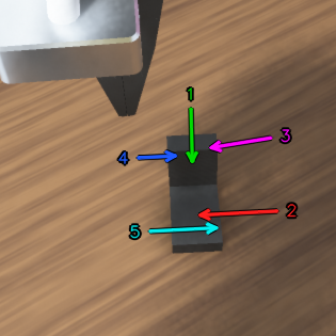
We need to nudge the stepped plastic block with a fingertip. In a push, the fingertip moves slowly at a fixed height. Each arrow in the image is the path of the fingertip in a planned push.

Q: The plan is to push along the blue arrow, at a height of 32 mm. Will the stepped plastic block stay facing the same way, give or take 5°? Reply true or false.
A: false
